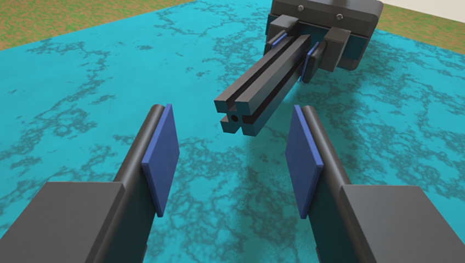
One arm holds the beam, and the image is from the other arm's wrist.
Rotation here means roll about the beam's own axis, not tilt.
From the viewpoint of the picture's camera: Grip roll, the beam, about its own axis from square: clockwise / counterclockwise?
counterclockwise
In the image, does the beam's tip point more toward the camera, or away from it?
toward
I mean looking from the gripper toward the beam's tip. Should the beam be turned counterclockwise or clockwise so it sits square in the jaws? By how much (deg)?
counterclockwise, 20.1 degrees
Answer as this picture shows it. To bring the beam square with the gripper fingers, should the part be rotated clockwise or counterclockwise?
clockwise
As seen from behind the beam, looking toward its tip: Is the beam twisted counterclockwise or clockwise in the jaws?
clockwise
